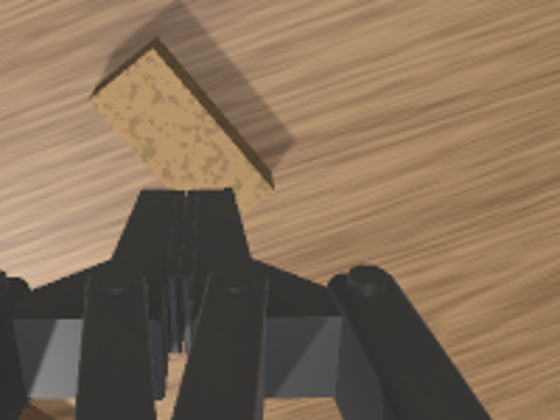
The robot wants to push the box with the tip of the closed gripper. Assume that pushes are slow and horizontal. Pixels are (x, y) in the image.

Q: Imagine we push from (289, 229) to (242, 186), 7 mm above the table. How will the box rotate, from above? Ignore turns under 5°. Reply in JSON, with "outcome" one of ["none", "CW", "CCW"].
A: {"outcome": "none"}
